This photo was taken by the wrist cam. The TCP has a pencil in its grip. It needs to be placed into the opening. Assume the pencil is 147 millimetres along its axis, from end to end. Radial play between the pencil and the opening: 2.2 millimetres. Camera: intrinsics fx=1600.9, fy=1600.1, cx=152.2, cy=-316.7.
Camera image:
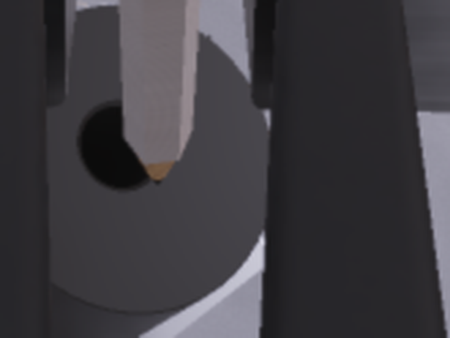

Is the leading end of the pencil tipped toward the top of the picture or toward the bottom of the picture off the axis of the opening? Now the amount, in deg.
2 deg down
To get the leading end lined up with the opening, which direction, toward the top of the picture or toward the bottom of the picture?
Up
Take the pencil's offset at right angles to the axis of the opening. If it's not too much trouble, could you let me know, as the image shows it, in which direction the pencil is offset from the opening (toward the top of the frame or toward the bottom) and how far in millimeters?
Toward the bottom of the frame, 12.8 mm
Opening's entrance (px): (120, 145)
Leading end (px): (157, 181)
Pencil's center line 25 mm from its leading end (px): (158, 128)
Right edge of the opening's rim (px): (159, 148)
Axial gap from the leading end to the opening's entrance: 24.9 mm
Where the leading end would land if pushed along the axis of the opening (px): (111, 219)
